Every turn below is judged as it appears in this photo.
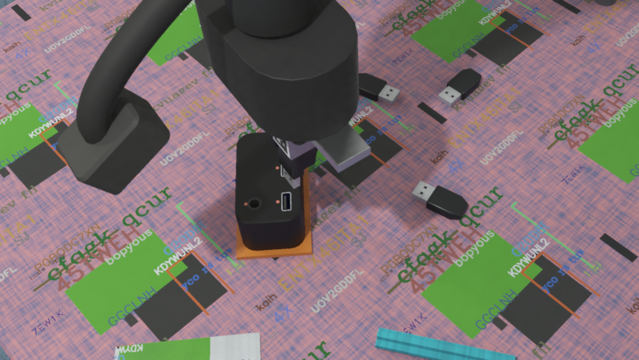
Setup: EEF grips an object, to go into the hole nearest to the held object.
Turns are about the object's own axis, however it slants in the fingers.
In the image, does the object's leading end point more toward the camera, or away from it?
Away
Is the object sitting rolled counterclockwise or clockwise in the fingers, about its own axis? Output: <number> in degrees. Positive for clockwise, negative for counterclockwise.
0
